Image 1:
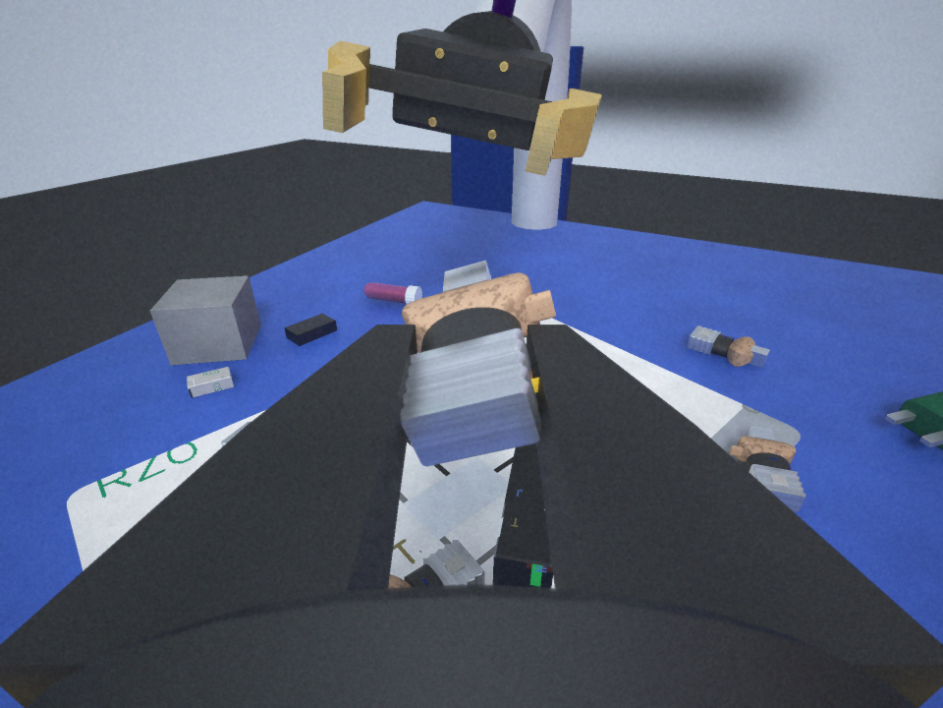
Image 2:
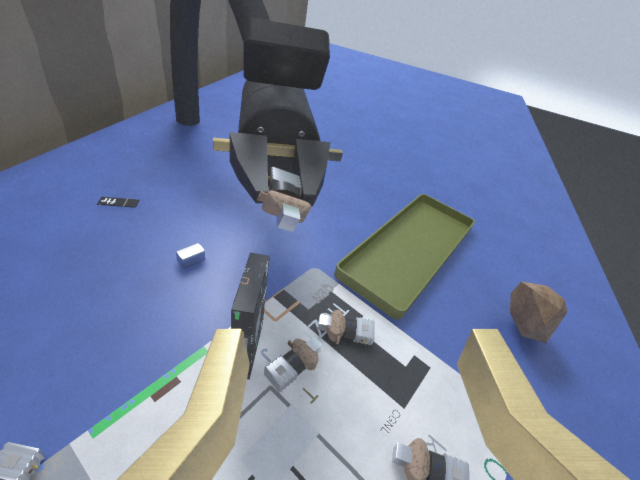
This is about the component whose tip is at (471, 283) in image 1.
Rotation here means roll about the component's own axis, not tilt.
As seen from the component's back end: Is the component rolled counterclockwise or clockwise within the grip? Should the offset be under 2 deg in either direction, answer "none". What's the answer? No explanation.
counterclockwise

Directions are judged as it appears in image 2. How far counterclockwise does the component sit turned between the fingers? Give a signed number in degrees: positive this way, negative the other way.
-17
